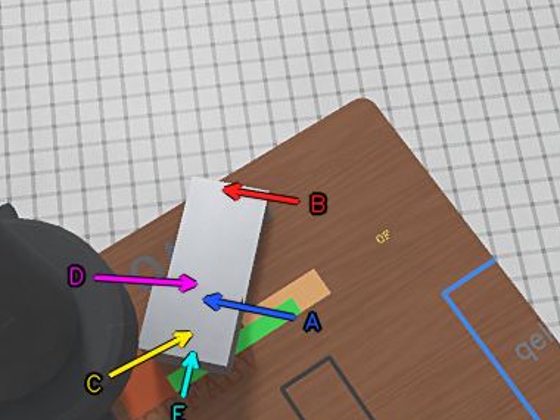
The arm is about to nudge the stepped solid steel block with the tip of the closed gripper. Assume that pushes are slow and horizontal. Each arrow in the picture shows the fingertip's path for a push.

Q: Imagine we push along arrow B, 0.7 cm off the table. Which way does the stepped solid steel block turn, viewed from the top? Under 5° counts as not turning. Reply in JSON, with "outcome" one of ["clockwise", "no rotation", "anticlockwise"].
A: {"outcome": "anticlockwise"}
